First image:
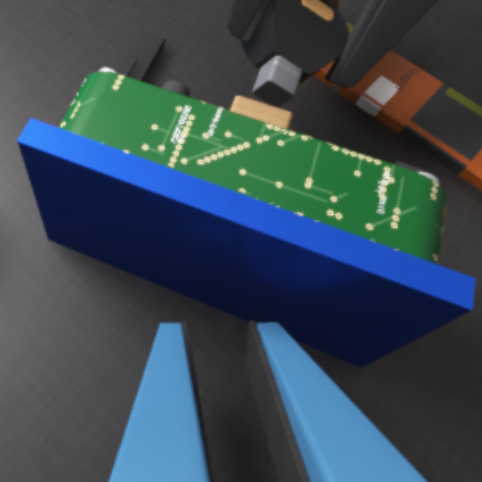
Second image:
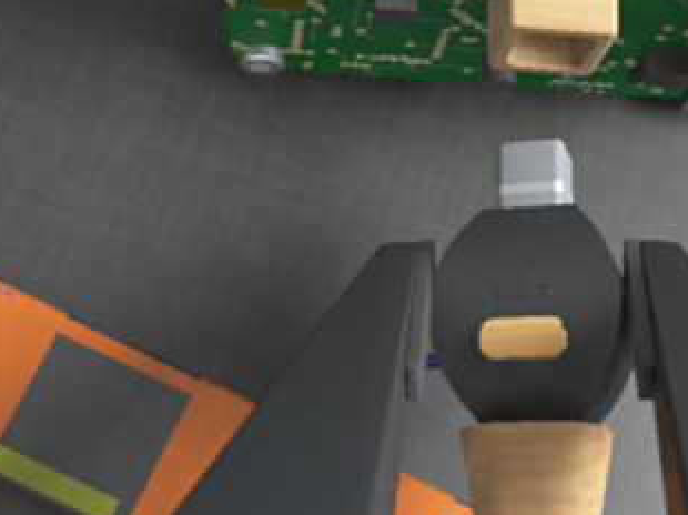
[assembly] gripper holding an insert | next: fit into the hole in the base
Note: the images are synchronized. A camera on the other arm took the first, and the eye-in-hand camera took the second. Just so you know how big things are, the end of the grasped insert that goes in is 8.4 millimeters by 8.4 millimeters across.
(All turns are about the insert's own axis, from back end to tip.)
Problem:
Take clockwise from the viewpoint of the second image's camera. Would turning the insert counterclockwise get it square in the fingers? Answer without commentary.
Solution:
No
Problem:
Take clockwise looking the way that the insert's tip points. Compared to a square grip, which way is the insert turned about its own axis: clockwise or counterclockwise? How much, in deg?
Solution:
10.6 degrees counterclockwise
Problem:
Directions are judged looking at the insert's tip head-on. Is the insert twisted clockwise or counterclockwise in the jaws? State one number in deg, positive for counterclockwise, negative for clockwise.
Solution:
-10.6
